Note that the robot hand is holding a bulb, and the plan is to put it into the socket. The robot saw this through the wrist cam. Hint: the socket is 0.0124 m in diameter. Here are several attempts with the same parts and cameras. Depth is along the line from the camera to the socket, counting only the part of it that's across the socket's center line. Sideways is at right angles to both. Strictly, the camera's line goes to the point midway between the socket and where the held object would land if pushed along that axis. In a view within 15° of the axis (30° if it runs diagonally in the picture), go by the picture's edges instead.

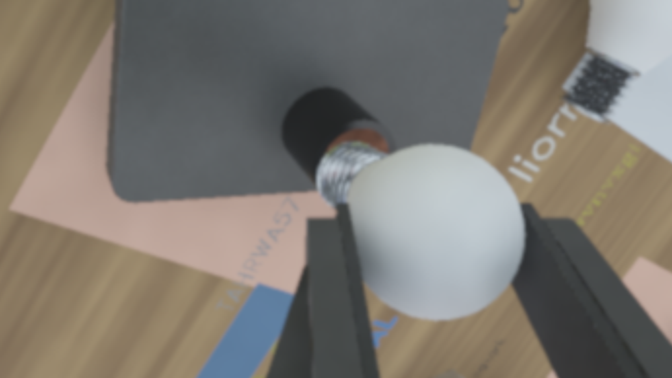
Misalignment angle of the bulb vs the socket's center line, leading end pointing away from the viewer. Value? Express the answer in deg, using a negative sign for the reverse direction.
10
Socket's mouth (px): (355, 162)

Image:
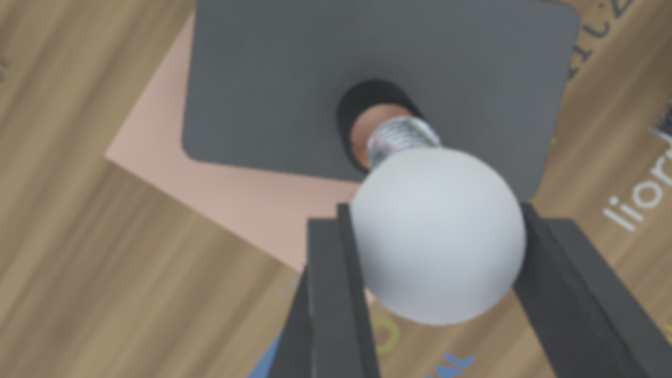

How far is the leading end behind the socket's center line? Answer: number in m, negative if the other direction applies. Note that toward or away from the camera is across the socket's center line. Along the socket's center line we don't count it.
-0.0004

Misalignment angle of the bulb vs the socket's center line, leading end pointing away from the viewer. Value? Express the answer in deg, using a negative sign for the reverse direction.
-7
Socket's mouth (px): (386, 138)

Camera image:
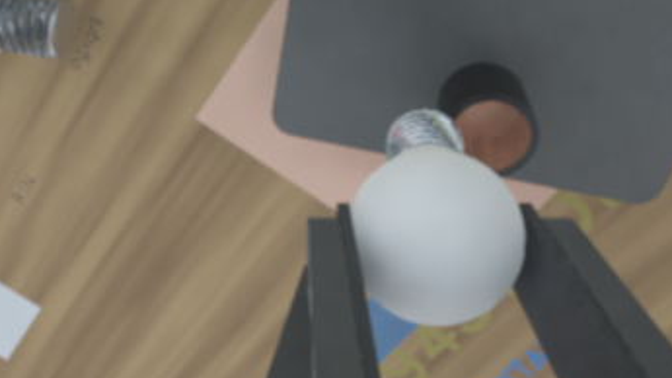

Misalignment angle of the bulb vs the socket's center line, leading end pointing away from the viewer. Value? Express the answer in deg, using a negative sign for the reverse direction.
-3
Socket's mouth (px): (489, 137)

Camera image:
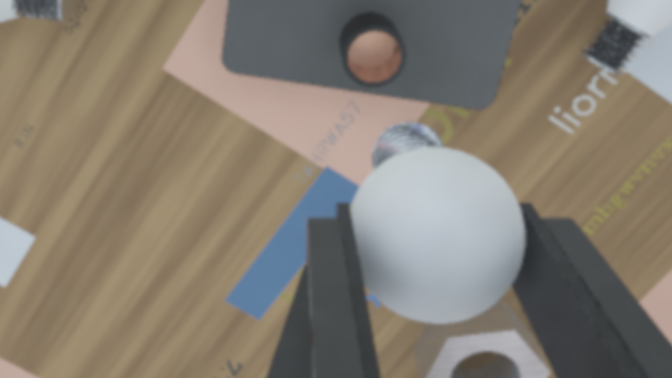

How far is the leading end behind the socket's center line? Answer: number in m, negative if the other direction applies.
0.0000

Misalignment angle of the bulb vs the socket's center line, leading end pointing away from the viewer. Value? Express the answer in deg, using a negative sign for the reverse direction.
0
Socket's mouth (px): (374, 57)

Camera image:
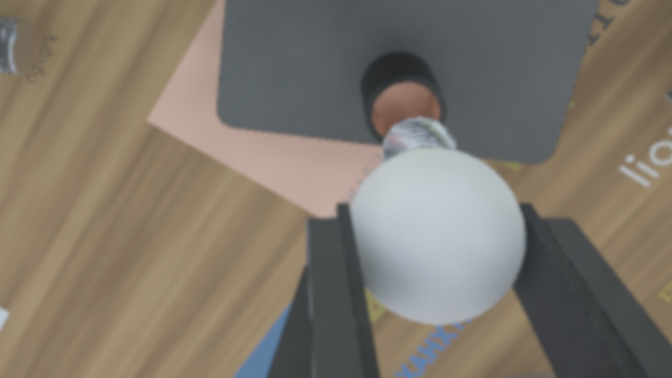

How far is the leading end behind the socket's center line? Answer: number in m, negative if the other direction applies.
-0.0016

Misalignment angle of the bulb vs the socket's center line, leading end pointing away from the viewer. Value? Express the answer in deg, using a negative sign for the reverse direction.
1
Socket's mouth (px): (405, 113)

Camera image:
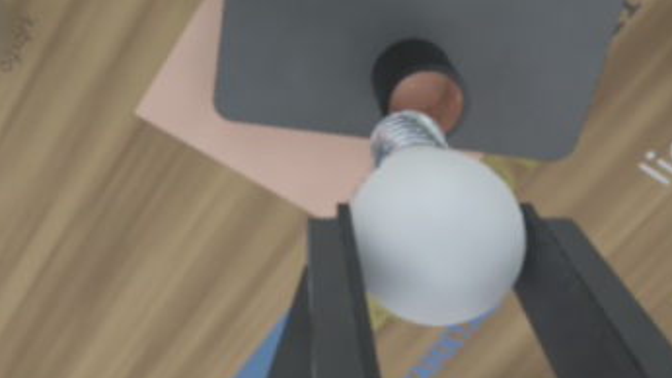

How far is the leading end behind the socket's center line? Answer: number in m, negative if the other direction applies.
0.0006

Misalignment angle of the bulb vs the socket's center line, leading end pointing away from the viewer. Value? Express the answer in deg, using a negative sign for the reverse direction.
-2
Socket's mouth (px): (425, 105)

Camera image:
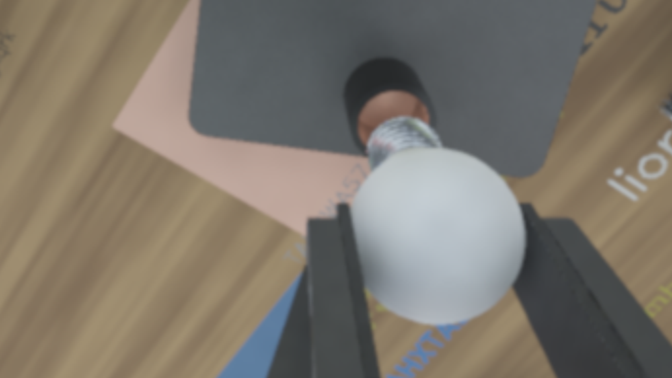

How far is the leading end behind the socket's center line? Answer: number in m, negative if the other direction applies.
0.0000

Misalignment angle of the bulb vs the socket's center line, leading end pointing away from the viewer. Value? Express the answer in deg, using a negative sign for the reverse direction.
0
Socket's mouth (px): (393, 124)
